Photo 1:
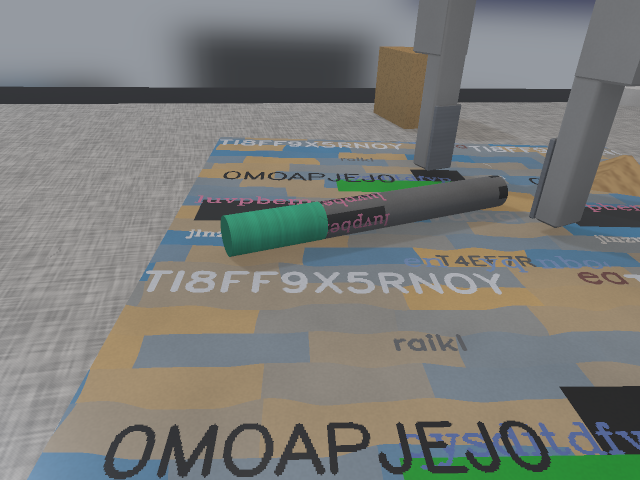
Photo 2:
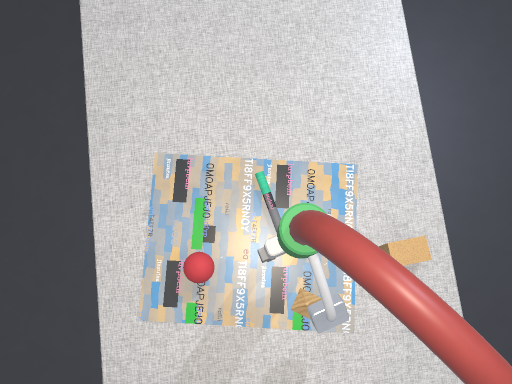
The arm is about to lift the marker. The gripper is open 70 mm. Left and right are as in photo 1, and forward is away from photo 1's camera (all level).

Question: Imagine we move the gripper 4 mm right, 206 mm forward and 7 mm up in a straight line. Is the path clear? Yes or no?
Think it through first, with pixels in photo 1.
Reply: Path of the gripper's tip: (484, 189) to (419, 101)
Height above the table: 6 mm to 13 mm
After 100 mm, a finger hits the box at (413, 53).
Answer: No
